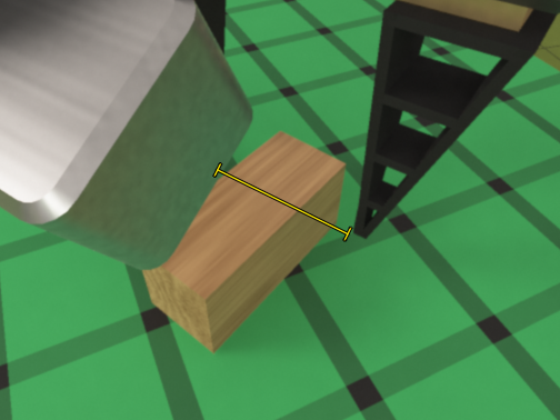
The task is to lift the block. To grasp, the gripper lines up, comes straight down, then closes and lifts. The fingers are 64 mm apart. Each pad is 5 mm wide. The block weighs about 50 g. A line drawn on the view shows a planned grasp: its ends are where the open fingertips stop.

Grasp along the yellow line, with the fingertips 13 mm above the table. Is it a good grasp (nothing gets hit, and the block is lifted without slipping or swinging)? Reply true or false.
true
